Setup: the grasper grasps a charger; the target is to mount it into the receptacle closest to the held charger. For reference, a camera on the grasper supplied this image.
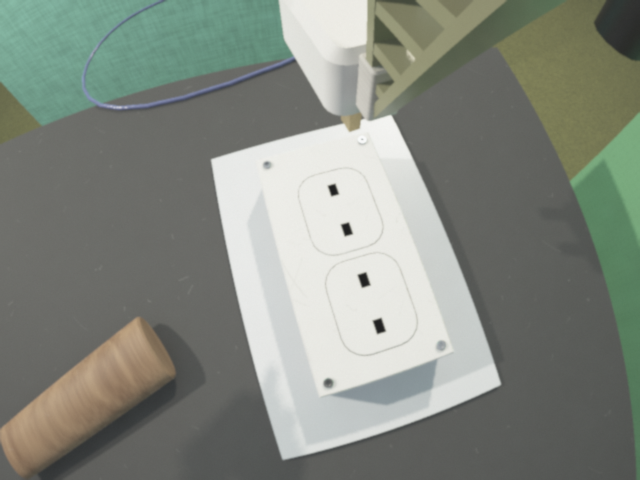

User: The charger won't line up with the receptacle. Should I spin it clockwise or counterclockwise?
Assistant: Spin it 6° clockwise.
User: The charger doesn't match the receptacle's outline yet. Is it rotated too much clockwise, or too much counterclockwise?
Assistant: It's rotated too much counterclockwise.
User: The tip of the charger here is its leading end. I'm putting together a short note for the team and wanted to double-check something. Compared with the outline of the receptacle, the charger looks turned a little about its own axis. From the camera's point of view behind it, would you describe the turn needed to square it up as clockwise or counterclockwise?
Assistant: Clockwise
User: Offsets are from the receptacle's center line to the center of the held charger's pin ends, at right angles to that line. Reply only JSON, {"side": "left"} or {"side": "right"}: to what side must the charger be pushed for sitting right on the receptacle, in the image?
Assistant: {"side": "right"}
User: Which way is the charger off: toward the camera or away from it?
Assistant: Away from the camera, 9.3 mm.
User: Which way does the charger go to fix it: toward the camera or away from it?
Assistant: Toward the camera, 9.3 mm.
